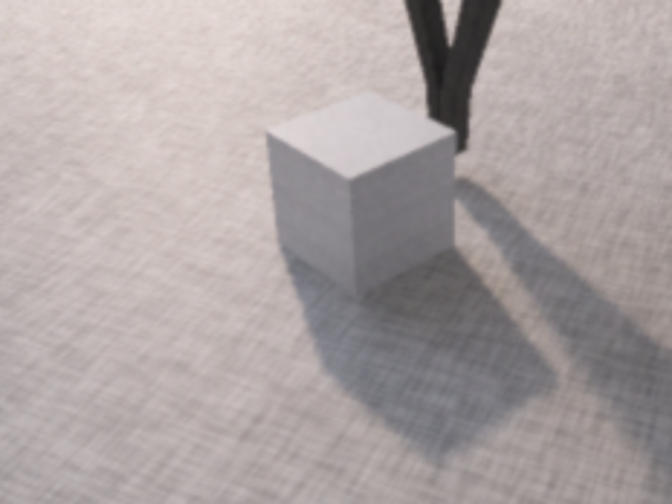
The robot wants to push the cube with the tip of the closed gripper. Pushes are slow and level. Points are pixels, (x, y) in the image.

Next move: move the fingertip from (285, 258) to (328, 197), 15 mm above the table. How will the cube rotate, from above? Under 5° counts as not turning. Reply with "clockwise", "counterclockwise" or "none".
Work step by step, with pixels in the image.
In the image, it goes mostly up.
The center of mass is at (362, 189). Projected to the push's height, it's at (363, 208).
The push's line passes left of the center of mass.
Pushing up, left of the center of mass, turns it clockwise.
Answer: clockwise
